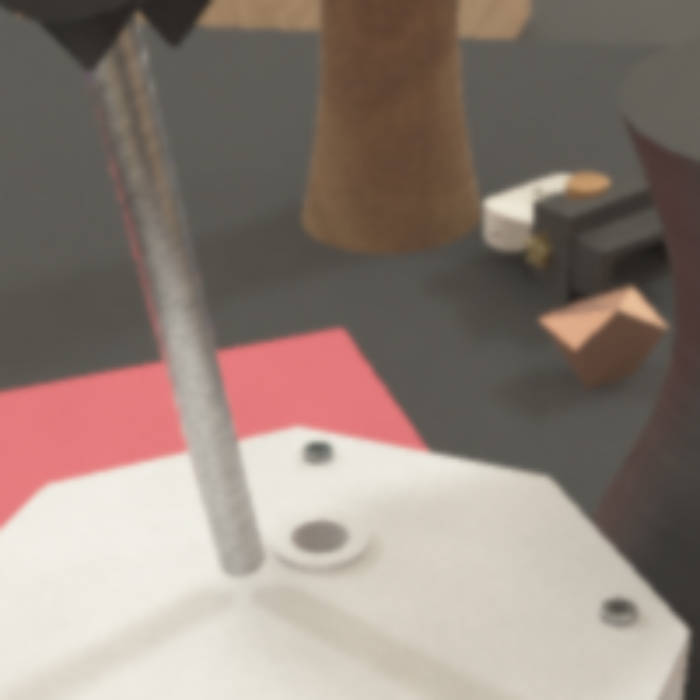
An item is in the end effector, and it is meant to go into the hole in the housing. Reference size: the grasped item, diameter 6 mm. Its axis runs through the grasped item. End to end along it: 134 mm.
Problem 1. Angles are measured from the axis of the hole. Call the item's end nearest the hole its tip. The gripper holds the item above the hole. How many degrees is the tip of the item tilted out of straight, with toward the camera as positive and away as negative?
-12.7°

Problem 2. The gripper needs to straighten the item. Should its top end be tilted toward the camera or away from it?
away

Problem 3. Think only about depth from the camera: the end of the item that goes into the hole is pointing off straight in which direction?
Away from the camera

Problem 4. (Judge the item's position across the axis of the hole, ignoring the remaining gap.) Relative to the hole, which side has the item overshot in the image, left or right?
Left

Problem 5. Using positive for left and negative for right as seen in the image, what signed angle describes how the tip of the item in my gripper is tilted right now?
-6.5°

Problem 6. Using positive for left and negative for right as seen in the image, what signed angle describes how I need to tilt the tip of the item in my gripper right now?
6.5°

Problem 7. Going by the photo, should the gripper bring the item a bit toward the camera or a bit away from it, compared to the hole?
A bit away from the camera, 7 mm.

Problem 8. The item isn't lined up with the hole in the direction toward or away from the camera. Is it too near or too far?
Too near

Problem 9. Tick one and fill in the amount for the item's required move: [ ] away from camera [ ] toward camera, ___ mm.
Away from camera, 7 mm
